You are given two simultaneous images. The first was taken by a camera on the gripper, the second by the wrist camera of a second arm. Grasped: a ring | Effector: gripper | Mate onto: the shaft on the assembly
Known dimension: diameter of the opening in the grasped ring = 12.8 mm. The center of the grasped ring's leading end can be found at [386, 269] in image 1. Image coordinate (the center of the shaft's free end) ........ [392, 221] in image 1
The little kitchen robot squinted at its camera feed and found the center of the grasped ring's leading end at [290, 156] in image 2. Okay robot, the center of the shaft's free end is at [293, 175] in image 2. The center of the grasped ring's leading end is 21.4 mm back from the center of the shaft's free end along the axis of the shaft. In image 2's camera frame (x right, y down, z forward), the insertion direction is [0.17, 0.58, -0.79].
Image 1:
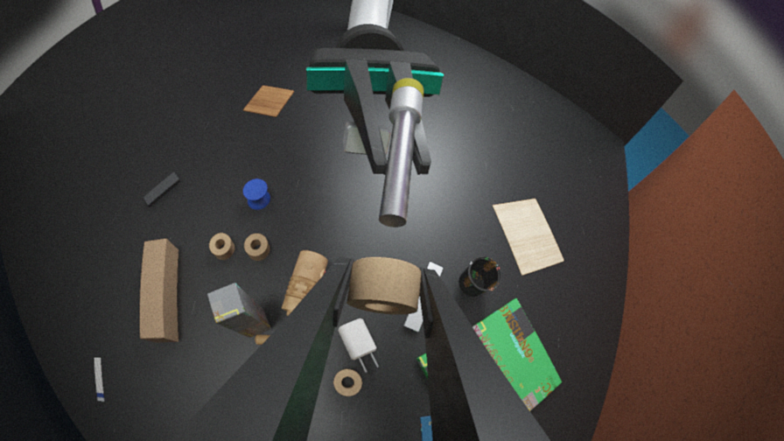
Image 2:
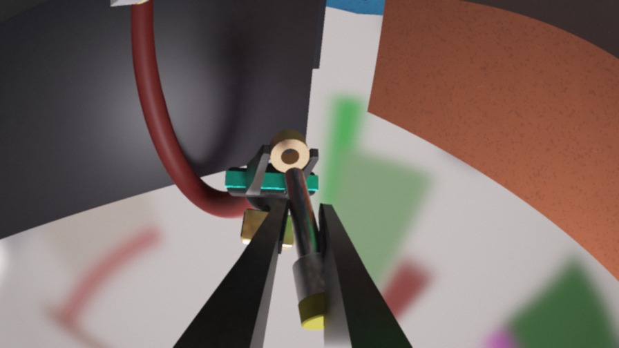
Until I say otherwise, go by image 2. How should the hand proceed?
It's lined up and straight, so slide it straight on.
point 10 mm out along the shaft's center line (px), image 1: [389, 242]
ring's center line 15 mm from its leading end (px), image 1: [382, 307]
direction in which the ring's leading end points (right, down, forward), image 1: [0.11, -0.88, 0.46]
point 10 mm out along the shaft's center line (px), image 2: [292, 166]
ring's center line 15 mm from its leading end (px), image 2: [288, 146]
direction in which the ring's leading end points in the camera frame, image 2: [0.17, 0.58, -0.79]
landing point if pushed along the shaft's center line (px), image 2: [293, 175]
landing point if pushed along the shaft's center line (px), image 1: [392, 221]
